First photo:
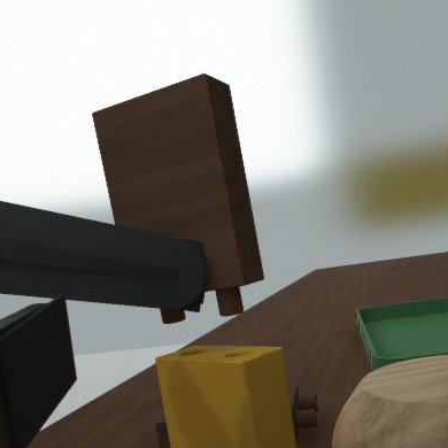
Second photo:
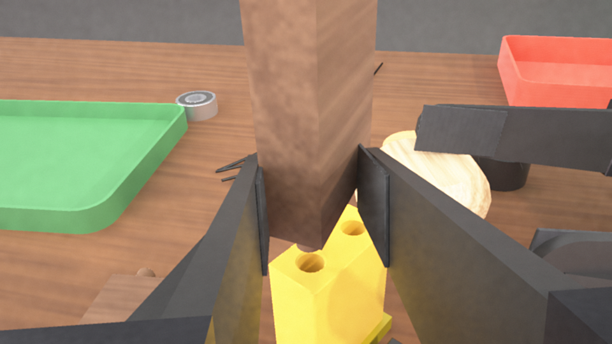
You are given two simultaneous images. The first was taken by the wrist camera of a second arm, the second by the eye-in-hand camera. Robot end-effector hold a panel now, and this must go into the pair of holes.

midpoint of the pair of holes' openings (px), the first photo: (216, 352)
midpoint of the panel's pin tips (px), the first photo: (202, 318)
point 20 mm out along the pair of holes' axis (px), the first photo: (206, 292)
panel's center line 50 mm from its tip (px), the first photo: (173, 167)
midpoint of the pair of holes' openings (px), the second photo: (332, 243)
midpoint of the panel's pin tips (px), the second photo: (323, 221)
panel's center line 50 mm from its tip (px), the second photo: (320, 67)
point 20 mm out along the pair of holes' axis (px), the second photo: (333, 193)
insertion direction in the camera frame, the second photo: [0.03, 0.85, 0.53]
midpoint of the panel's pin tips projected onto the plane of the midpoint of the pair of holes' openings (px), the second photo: (323, 249)
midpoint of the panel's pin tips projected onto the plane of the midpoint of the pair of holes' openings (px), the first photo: (208, 352)

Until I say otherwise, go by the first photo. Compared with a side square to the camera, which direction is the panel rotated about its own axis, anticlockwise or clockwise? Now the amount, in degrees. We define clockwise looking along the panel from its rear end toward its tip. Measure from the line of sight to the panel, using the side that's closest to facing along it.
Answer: clockwise, 30.7 degrees

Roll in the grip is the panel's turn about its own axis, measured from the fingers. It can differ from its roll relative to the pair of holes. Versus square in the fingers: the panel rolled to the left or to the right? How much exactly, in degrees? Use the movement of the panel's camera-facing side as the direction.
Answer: left, 27.1 degrees

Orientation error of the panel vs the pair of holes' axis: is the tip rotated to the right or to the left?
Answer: right

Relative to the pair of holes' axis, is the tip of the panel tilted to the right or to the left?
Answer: right

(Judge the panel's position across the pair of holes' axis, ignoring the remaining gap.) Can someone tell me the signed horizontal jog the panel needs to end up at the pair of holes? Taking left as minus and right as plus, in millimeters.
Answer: +2.6 mm

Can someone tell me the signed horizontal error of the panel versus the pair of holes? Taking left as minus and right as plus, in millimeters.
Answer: -2.6 mm

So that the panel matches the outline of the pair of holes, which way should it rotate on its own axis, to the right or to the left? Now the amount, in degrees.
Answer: left, 17.7 degrees

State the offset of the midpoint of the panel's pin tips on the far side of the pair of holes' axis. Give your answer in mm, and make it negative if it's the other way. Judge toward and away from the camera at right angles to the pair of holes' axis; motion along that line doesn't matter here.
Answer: +3.4

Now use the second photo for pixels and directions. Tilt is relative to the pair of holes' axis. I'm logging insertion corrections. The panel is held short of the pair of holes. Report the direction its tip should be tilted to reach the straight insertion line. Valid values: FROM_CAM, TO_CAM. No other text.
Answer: TO_CAM

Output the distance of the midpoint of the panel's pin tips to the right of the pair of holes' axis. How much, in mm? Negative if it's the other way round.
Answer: -3.0

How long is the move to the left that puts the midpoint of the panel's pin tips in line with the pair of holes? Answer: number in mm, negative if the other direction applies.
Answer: -3.0

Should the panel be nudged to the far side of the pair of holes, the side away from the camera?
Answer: Yes

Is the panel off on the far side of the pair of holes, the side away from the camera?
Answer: No
